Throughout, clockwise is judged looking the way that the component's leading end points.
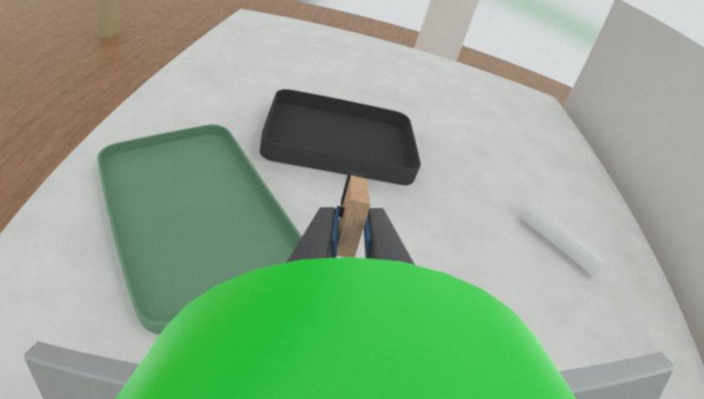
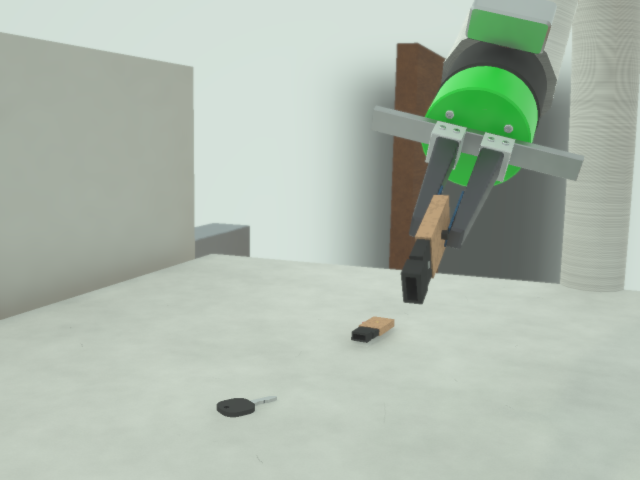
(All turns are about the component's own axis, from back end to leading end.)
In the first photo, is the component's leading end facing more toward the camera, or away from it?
Away
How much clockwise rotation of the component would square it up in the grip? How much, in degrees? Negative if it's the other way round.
-14
